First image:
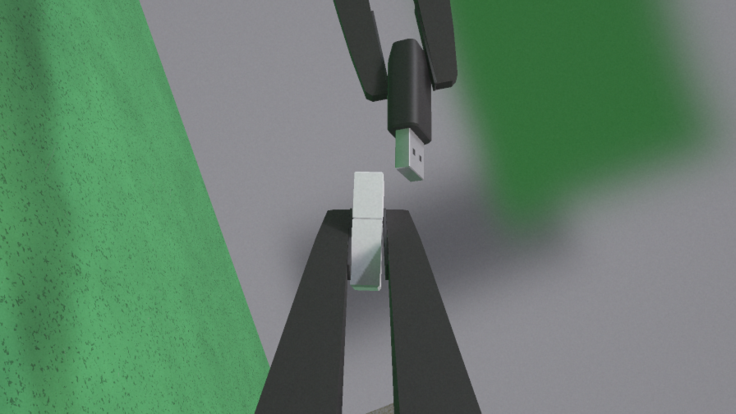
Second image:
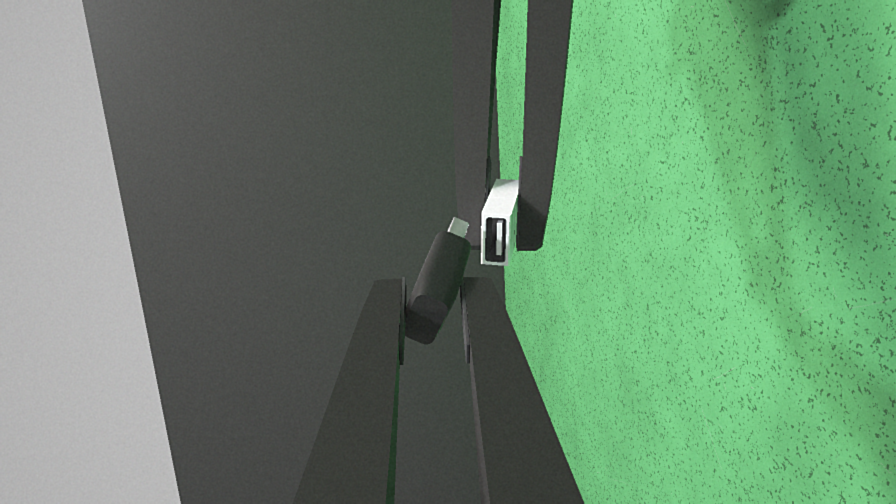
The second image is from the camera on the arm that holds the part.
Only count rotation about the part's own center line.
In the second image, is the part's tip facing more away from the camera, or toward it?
away
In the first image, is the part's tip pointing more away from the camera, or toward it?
toward
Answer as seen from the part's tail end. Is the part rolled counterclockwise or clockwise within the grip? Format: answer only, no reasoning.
clockwise
